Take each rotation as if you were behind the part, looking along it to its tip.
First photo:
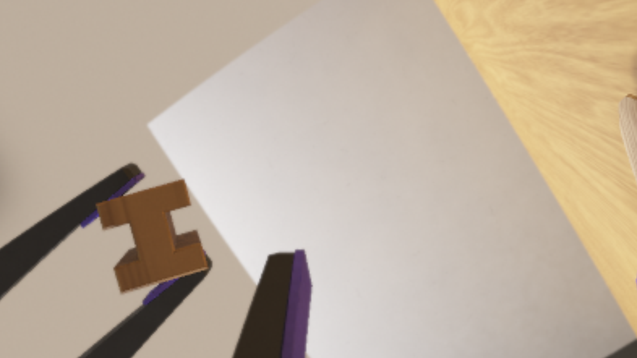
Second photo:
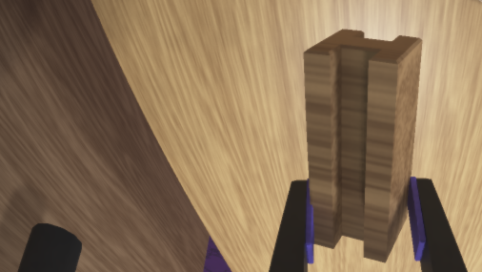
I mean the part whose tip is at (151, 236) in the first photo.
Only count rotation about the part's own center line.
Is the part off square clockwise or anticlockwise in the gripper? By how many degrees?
24° anticlockwise
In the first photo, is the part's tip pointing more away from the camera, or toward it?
toward
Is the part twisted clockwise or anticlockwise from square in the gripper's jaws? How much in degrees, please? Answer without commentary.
24° anticlockwise
